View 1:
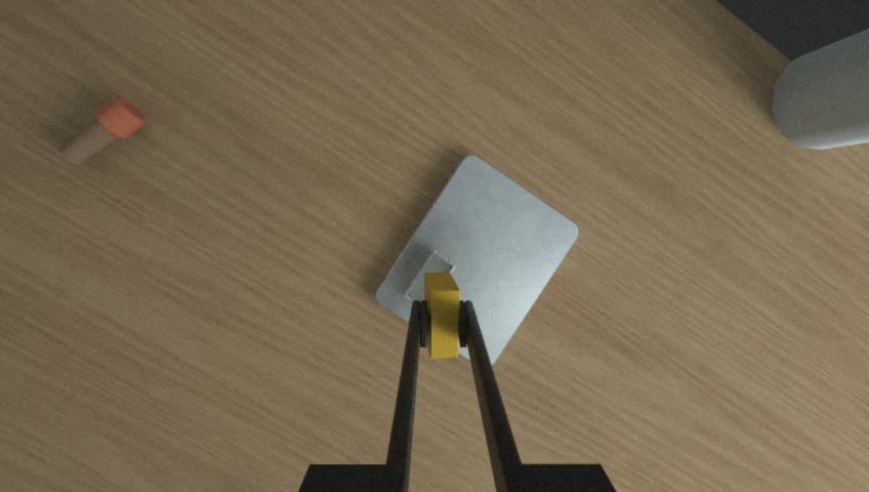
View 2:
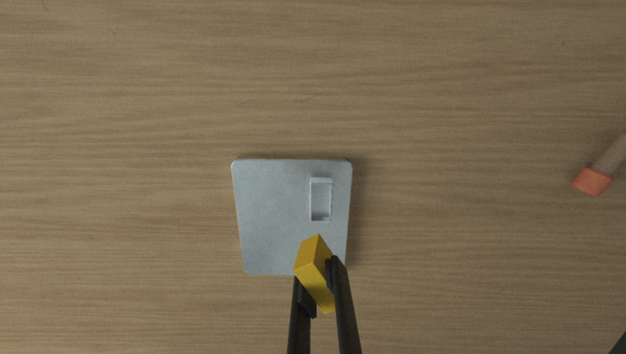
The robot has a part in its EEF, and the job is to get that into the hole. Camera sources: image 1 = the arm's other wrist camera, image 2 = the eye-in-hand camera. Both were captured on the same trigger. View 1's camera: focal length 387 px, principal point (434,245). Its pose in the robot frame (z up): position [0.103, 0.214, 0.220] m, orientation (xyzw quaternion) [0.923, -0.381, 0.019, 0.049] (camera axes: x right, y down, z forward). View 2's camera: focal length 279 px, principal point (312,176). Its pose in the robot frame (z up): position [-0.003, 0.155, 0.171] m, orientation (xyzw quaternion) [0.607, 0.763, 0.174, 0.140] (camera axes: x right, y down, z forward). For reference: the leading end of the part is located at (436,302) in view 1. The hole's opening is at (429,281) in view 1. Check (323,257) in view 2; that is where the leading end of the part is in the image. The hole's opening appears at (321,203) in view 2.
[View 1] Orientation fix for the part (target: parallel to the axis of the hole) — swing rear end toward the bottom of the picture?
No
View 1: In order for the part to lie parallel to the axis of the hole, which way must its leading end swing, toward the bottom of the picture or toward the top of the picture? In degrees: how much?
8 deg down
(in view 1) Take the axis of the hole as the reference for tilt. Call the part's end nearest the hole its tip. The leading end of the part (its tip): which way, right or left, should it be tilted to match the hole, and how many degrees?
Right, 3°
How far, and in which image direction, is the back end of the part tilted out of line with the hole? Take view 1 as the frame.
3° to the right
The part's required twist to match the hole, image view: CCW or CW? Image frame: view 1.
CW
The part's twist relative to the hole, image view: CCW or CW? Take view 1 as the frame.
CCW
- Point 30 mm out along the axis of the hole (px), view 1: (433,292)
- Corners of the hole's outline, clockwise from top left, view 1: (434,254), (452,266), (425,308), (406,297)
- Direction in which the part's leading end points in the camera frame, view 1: [-0.13, -0.22, 0.97]
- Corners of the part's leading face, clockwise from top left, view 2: (301,241), (319,232), (345,272), (328,279)
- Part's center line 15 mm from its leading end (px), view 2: (320,278)
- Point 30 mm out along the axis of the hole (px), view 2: (322,231)
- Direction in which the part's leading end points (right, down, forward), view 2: [0.13, -0.35, 0.93]
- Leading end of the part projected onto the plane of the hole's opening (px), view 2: (321,203)
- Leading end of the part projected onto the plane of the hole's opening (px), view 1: (429,281)
